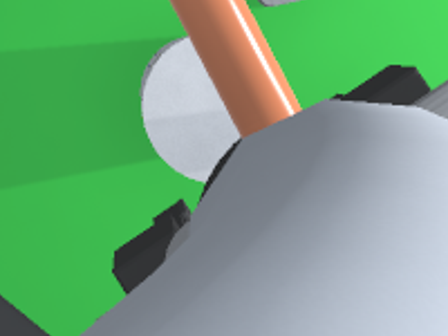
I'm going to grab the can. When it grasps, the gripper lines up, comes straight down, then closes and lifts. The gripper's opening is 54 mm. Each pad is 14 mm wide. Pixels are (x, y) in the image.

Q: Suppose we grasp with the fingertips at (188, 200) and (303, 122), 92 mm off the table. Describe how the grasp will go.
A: A finger catches its edge, and pushes it aside.
